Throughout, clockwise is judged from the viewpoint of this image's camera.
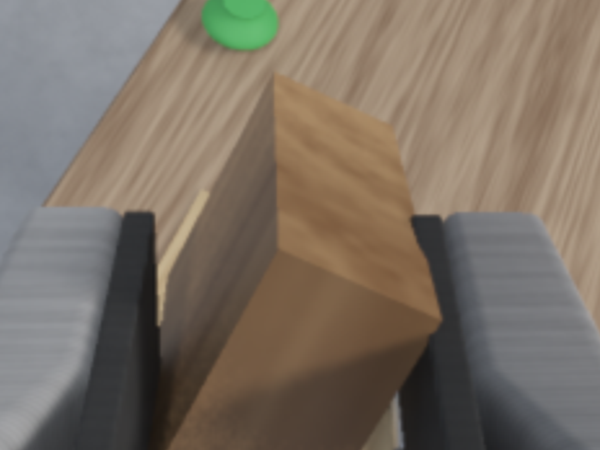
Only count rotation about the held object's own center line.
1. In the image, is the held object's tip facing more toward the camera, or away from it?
Away

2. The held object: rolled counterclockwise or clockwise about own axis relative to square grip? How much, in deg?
26 degrees clockwise
